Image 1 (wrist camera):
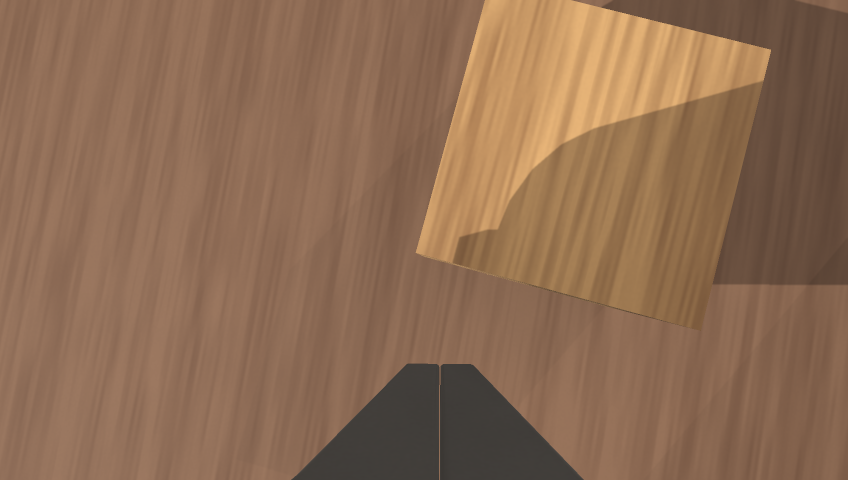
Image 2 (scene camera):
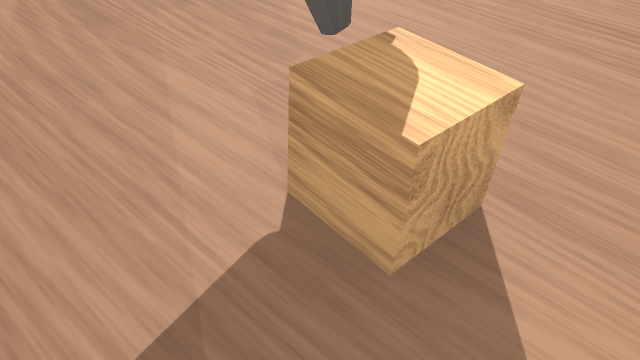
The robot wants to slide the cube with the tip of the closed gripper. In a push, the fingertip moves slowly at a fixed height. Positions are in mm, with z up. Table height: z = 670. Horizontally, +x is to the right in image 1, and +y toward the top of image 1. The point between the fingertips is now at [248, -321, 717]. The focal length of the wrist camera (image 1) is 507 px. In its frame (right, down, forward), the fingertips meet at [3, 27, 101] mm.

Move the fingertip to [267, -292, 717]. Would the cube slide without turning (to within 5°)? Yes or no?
Yes
